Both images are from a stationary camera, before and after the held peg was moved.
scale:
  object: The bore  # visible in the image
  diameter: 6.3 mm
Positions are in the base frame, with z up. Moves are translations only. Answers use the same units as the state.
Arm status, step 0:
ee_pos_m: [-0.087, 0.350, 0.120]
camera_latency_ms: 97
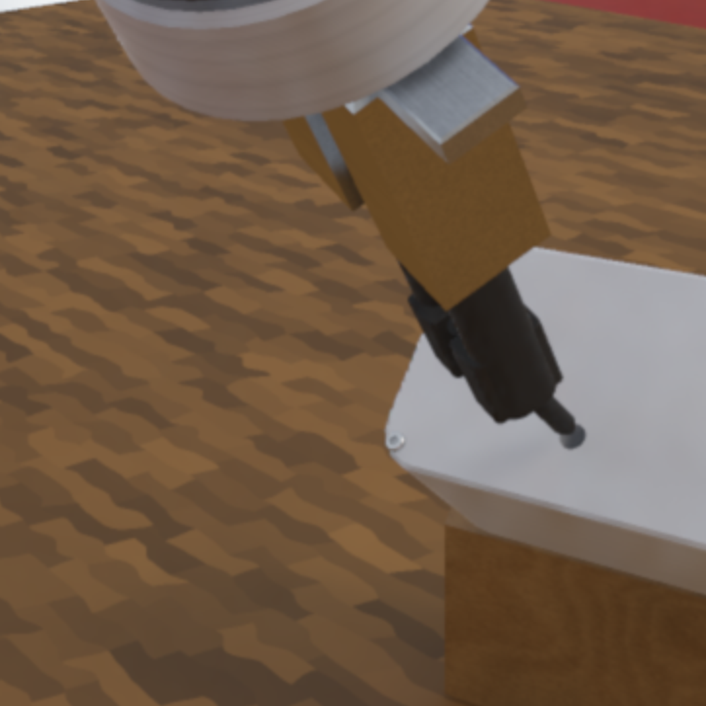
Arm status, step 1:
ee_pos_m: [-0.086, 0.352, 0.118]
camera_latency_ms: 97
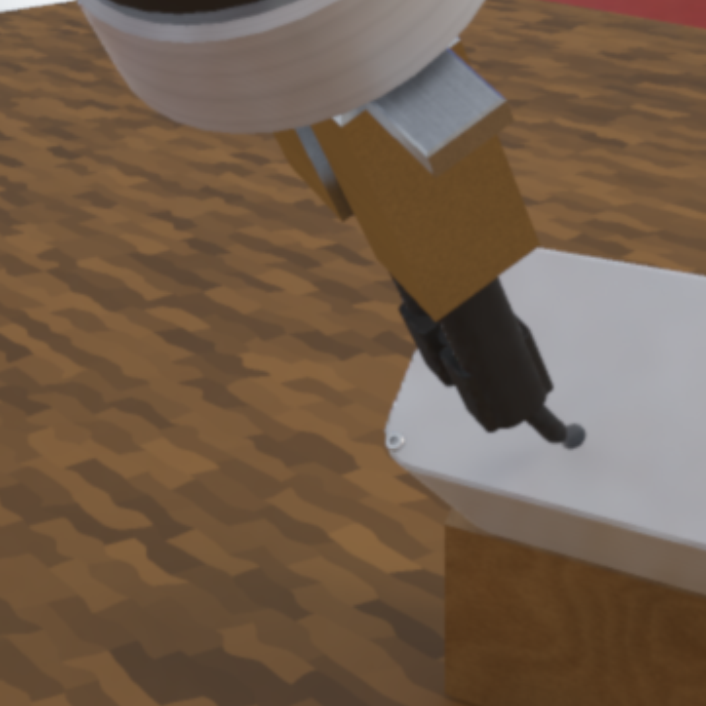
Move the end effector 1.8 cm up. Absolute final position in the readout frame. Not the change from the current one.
[-0.086, 0.352, 0.136]
